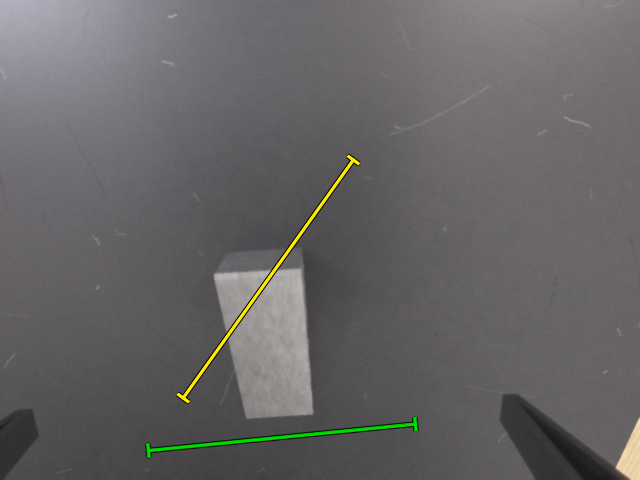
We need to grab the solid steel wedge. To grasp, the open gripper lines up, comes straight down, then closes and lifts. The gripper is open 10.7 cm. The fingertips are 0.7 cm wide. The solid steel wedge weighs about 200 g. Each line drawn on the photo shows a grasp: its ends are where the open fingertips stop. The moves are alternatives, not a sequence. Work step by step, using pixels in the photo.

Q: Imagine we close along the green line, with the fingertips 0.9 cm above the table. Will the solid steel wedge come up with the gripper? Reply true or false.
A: Open fingertips: [148, 450] and [415, 424]
Way in: clear.
Between the pads: nothing. They close 2.1 cm to the side of it.
Answer: false

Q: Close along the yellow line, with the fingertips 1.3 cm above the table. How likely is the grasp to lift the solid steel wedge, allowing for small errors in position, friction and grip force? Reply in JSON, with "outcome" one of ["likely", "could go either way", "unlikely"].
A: Open fingertips: [183, 398] and [353, 159]
Way in: clear.
The fingers overlap it by 1.1 cm from their tips.
They meet a corner or a slope.
That's too steep for friction to hold.
Answer: {"outcome": "unlikely"}
